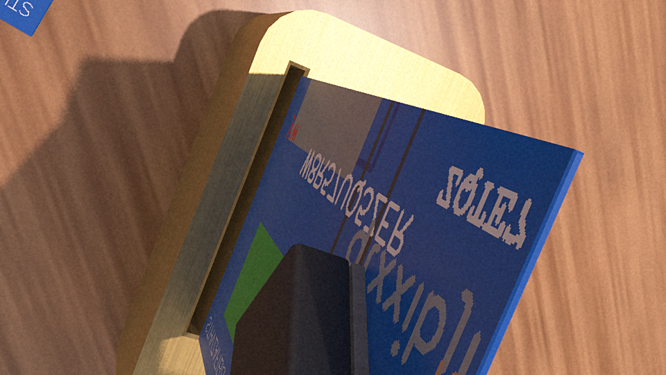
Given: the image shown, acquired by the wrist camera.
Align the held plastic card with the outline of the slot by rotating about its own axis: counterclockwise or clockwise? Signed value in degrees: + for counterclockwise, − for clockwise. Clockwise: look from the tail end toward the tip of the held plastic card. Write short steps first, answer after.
Across its tip, its midline runs from [203, 332] to [300, 83]
Matched to the slot, that would run from [203, 332] to [300, 83]
So it's rolled about 0°
So: 0
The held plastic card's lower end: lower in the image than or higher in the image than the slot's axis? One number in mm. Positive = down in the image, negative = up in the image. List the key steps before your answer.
Tip at [251, 210], slot at [245, 204]
Gap along the axis ≈ 3.2 mm
Pushed straight in, it lands at [248, 206]
Its miss has a component of 2.3 px down in the image
Scale that way ≈ 5.02 px/mm
Offset = 2.3 / 5.02 = 0.5 mm
So: 0.5
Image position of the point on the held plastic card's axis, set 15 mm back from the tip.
[264, 231]
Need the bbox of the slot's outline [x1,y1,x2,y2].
[186, 64, 306, 337]
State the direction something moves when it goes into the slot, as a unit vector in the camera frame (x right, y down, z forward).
[-0.27, -0.21, 0.94]
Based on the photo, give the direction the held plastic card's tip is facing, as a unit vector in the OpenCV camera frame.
[-0.27, -0.21, 0.94]
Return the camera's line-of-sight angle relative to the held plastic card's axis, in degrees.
17
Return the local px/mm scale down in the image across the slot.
5.0
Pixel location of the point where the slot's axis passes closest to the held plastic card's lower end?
[247, 208]
